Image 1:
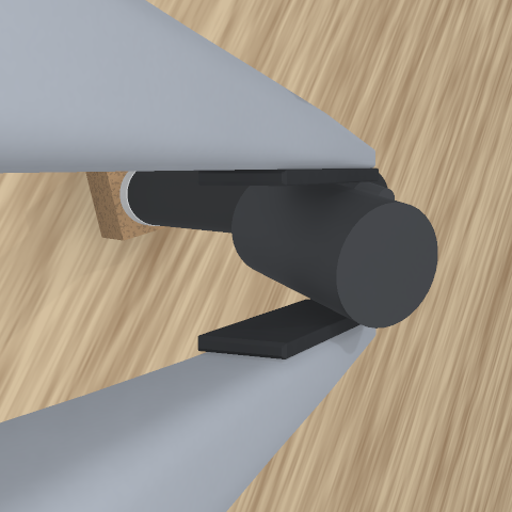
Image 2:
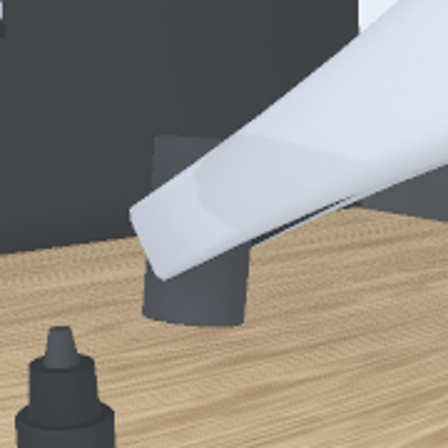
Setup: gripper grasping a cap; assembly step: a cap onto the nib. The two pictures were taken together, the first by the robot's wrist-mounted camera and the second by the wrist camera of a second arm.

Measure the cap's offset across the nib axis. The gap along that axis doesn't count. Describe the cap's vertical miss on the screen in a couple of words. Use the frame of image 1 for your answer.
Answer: Too far down
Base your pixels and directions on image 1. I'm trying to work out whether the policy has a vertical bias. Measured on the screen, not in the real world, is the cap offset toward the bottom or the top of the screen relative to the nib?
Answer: Bottom
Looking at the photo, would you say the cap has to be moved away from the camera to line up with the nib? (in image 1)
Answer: Yes
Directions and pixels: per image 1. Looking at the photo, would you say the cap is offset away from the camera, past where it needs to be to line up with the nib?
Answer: No
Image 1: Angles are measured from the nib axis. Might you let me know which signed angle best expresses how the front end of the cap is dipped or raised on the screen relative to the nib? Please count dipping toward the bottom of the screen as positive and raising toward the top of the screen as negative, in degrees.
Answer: -9°
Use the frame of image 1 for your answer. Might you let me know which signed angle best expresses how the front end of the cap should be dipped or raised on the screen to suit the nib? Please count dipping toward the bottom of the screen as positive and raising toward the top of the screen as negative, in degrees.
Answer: +9°
